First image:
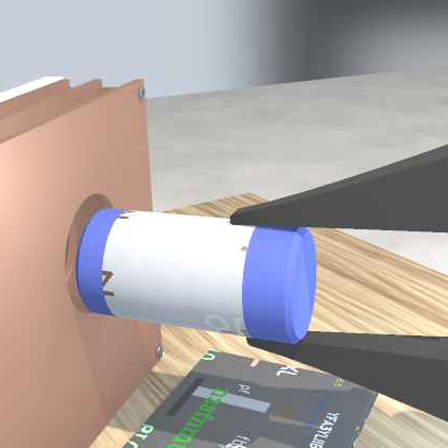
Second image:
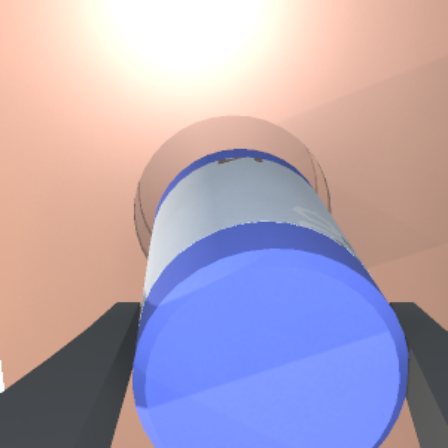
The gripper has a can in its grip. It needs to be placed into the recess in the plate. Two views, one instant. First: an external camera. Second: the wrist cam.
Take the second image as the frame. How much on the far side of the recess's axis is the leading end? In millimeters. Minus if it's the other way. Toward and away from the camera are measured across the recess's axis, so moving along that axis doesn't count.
3.7

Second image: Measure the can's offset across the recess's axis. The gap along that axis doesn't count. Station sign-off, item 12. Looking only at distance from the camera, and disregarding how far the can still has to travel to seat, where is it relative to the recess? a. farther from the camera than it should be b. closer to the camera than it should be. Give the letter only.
a

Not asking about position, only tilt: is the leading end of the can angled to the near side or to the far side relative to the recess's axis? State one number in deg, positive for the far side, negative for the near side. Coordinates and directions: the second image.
0

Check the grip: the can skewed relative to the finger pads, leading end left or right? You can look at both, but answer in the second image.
left

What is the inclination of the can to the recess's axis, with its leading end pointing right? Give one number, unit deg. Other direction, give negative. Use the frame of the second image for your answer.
0
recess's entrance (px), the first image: (94, 253)
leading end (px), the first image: (98, 260)
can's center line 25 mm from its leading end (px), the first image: (155, 266)
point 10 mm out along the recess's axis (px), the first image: (115, 255)
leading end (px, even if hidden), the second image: (239, 232)
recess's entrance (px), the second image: (233, 214)
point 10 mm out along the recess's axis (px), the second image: (235, 225)
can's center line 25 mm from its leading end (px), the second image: (246, 264)
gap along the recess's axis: 3.6 mm
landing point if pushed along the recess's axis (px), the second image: (238, 228)
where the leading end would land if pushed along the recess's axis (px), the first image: (90, 259)

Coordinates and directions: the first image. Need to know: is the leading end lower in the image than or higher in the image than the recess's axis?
lower

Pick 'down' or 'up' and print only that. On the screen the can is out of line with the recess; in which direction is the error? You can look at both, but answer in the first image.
down
